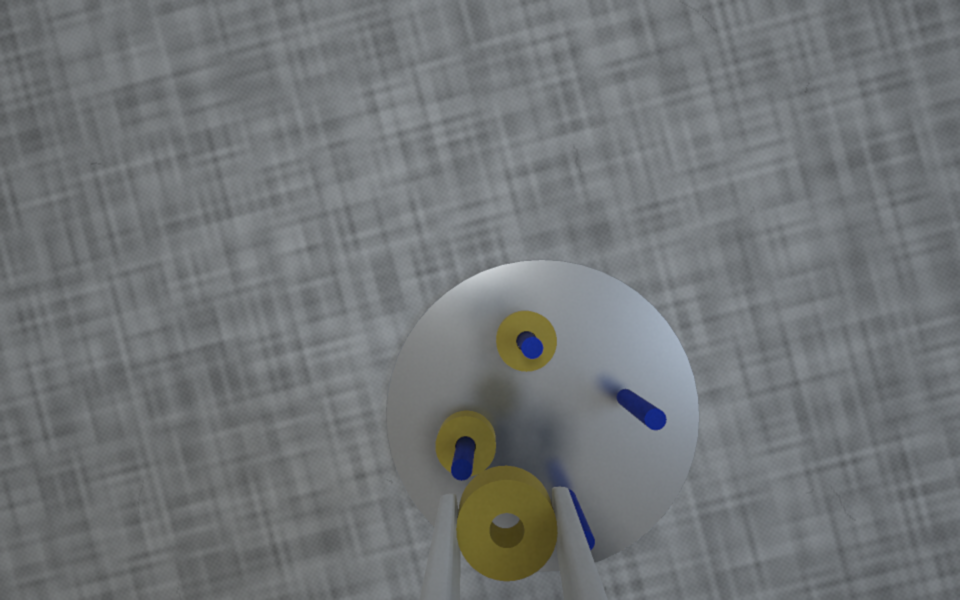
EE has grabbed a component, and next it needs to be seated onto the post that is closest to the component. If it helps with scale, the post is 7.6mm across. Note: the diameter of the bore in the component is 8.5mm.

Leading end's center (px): x=505, y=511
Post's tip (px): x=461, y=469
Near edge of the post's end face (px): x=462, y=459
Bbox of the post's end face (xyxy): [450, 459, 472, 480]
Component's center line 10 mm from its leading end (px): x=506, y=530
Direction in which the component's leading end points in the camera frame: [0.01, 0.00, 1.00]
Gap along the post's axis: 41.5 mm
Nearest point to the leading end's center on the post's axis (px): x=452, y=525
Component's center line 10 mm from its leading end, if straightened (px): x=506, y=530
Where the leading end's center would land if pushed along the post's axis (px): x=501, y=459
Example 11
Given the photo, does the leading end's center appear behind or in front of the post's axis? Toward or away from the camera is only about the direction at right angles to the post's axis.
In front
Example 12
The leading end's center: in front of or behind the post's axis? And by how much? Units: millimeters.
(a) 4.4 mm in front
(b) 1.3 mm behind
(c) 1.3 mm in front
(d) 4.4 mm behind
a
